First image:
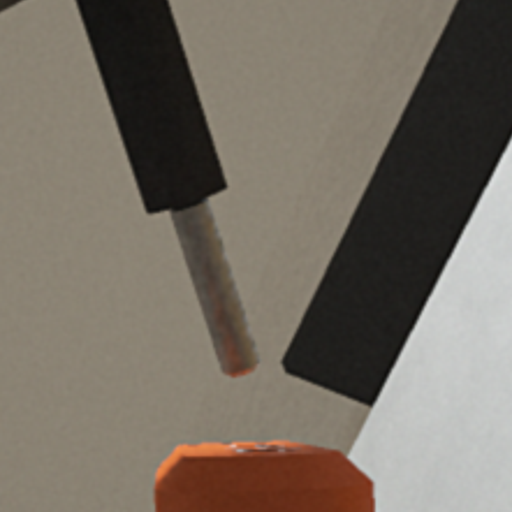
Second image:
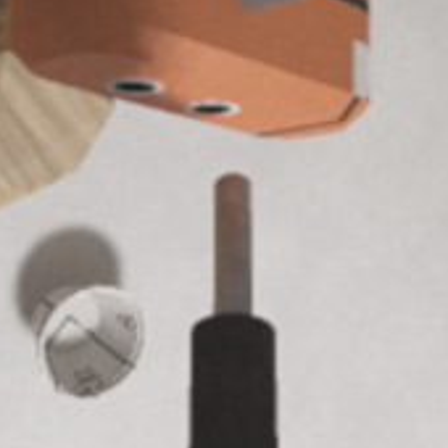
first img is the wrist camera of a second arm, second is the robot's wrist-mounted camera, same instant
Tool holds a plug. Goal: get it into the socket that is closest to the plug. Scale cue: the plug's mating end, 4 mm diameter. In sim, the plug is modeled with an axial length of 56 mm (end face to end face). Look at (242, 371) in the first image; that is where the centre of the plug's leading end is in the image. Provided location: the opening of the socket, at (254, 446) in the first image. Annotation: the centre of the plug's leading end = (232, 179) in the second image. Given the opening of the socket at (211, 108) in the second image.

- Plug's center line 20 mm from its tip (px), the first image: (180, 180)
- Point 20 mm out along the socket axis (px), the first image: (245, 240)
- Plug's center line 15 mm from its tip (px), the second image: (233, 305)
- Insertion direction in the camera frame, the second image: [0.03, -0.98, 0.18]
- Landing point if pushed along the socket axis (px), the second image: (234, 112)
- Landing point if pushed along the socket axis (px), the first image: (246, 446)

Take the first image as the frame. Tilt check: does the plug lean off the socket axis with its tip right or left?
Right

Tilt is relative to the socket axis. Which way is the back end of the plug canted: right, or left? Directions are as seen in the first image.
It's canted left.

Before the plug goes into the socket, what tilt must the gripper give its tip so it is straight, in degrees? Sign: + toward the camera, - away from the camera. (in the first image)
+19°

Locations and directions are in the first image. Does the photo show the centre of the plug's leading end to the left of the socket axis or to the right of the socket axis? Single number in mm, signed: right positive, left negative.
-1

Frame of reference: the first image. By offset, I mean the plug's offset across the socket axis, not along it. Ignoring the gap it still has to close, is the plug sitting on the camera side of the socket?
No
